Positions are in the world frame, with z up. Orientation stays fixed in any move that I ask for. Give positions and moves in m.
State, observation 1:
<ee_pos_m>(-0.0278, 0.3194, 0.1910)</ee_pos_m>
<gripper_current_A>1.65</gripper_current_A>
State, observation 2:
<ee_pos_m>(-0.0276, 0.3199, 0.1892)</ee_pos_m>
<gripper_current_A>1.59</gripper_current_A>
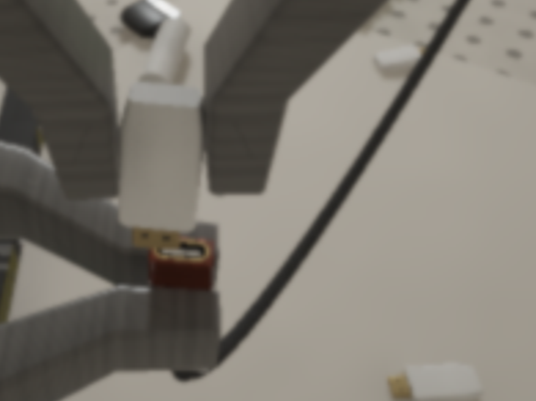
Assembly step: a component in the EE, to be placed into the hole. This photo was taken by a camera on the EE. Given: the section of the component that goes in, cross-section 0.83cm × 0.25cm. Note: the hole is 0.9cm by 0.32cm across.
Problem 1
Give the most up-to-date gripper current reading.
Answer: 1.59 A
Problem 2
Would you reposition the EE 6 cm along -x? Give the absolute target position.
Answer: (-0.0876, 0.3199, 0.1892)
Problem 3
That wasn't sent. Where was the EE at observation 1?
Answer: (-0.0278, 0.3194, 0.1910)
